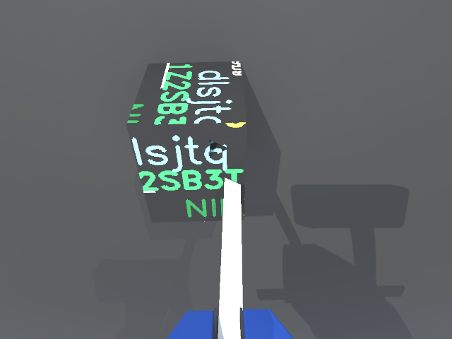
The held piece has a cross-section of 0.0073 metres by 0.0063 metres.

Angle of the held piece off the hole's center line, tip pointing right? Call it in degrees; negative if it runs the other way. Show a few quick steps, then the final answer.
Tip at [230, 184]
50 mm back along its center line: [227, 299]
If it were straight, that would be at [234, 306]
The difference has a component of 7.2 px left
At about 3.52 px/mm, that's 7.2 / 3.52 = 2.0 mm
Its back end leans asin(2.0 / 50) = 2° that way, so its tip points right
Answer: 2
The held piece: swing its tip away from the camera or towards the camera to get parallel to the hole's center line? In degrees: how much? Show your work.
If it were straight, the held piece would be seen about 44° from end-on
It's seen about 40° from end-on
Its back end leans 44 - 40 = 4° towards the camera, so its tip points away from the camera
Answer: 4° towards
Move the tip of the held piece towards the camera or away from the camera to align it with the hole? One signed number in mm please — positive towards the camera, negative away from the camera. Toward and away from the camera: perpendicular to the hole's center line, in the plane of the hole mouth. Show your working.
Tip at [230, 184], hole at [216, 148]
Gap along the axis ≈ 4.7 mm
Pushed straight in, it lands at [229, 176]
Its miss has a component of 28.3 px away from the camera
Scale that way ≈ 1.93 px/mm
Offset = 28.3 / 1.93 = 14.7 mm
Answer: 14.7
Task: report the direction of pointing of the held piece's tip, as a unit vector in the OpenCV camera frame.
[0.02, -0.62, 0.78]
